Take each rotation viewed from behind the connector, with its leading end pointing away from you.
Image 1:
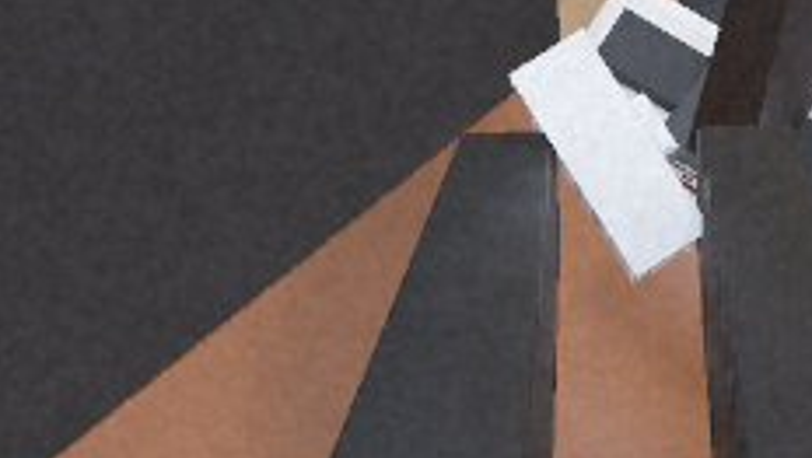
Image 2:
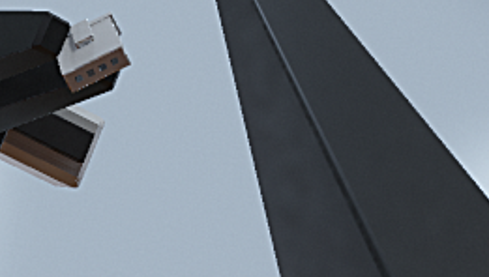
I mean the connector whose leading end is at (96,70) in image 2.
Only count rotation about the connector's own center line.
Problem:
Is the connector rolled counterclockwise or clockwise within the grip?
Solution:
counterclockwise
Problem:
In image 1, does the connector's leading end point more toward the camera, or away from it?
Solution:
away
